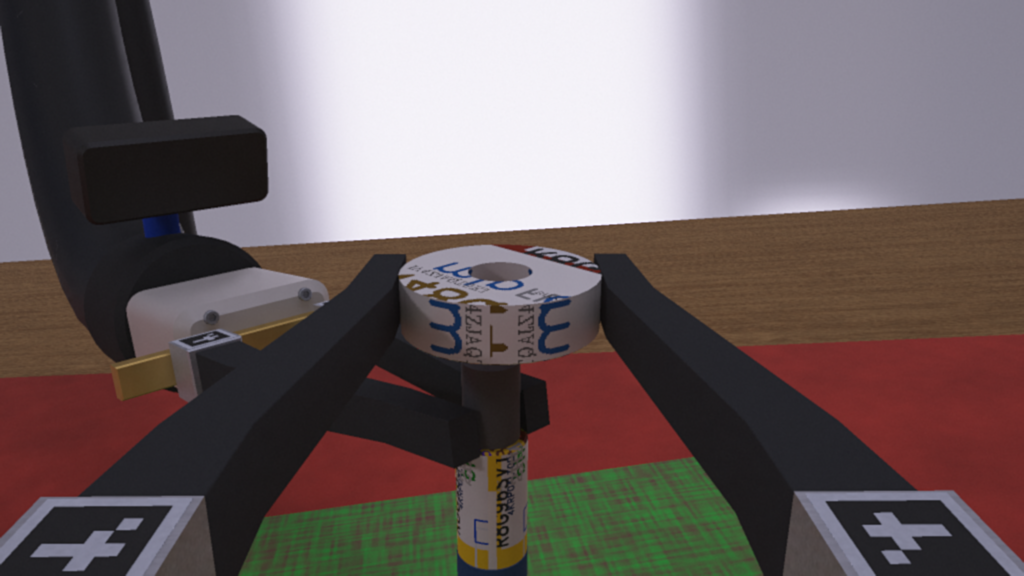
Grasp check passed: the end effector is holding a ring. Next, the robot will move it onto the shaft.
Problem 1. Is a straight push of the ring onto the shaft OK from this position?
No. Move the ring 2 mm left and 1 mm to the far side. Then guide it straight on.

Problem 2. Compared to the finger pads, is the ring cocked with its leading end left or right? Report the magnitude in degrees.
0.0 deg

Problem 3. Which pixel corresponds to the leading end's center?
(500, 324)

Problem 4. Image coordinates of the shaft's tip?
(490, 359)

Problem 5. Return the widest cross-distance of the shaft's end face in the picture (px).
59

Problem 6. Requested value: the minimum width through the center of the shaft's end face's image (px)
24

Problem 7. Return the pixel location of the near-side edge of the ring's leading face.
(501, 365)

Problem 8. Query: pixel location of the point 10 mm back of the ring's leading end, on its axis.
(500, 282)

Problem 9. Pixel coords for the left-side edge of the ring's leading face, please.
(401, 325)

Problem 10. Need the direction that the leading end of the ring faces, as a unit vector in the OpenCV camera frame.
[0.00, 0.95, 0.32]

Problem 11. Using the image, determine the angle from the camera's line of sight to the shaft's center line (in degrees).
66.2

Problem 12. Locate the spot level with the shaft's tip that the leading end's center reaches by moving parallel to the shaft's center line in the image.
(500, 359)

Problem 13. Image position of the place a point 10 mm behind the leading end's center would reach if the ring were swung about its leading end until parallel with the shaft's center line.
(500, 282)

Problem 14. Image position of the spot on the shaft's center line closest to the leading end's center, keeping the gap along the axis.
(490, 324)
